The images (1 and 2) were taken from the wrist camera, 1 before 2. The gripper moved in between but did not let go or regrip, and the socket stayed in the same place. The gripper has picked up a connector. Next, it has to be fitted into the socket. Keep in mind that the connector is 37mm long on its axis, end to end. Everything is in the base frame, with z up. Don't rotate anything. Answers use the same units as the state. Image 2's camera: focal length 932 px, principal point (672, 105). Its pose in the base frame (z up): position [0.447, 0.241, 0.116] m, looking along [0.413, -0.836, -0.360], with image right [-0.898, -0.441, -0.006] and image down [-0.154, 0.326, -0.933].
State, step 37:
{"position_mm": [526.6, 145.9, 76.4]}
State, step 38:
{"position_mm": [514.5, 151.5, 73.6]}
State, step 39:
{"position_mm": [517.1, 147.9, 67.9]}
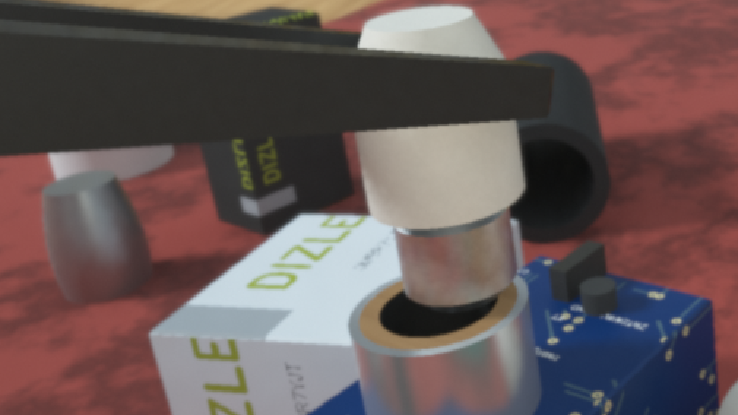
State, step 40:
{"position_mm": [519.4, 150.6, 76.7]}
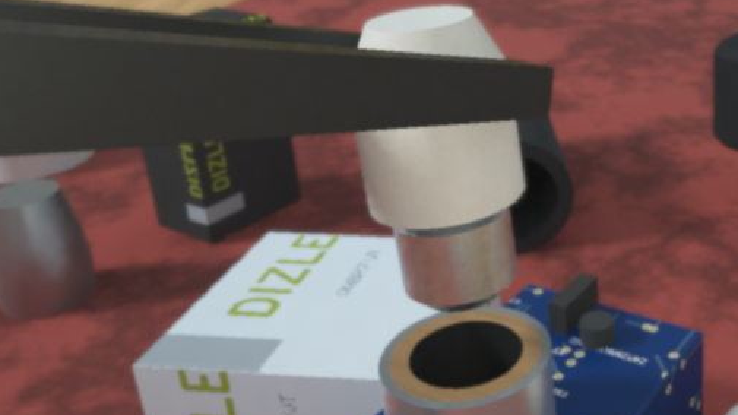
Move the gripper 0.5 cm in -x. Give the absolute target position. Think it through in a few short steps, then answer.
Now at [519.4, 150.6, 76.7]
Move by [-5.0, 0.0, 0.0]
x: 519.4 - 5.0 = 514.4
y: 150.6 + 0.0 = 150.6
z: 76.7 + 0.0 = 76.7
Answer: [514.4, 150.6, 76.7]
